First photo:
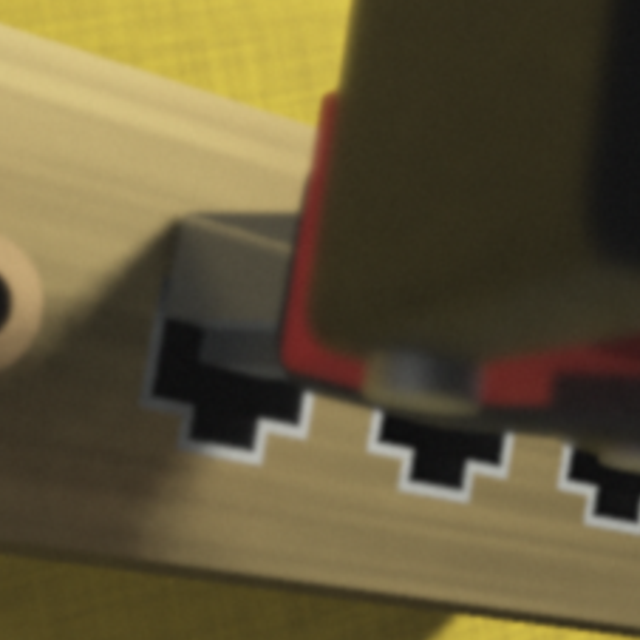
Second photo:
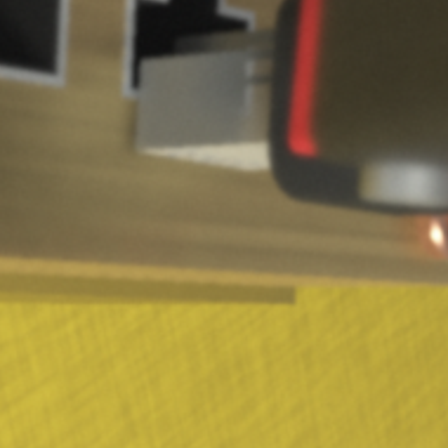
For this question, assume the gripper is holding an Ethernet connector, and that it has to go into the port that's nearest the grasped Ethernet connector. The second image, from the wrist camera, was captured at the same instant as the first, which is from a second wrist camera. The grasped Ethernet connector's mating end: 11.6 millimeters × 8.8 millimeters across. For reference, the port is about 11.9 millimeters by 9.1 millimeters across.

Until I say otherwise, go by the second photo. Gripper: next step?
Move the Ethernet connector 5 mm toward the top of the picture and 1 mm further from the camera. Then guide it straight in.
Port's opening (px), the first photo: x=236, y=359
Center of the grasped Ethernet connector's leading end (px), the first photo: x=245, y=285
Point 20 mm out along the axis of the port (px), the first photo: x=441, y=374
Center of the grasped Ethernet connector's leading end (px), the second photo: x=193, y=116
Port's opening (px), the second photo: x=191, y=52
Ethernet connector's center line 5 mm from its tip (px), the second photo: x=243, y=113
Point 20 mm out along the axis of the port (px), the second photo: x=400, y=31
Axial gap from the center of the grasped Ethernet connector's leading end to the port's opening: 0 mm
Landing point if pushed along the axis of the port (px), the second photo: x=192, y=117
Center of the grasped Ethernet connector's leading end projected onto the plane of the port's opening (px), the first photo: x=243, y=285
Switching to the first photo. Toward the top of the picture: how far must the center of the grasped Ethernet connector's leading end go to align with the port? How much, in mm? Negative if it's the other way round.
-5
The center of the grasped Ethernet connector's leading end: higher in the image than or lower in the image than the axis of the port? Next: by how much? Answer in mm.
Higher, 5 mm
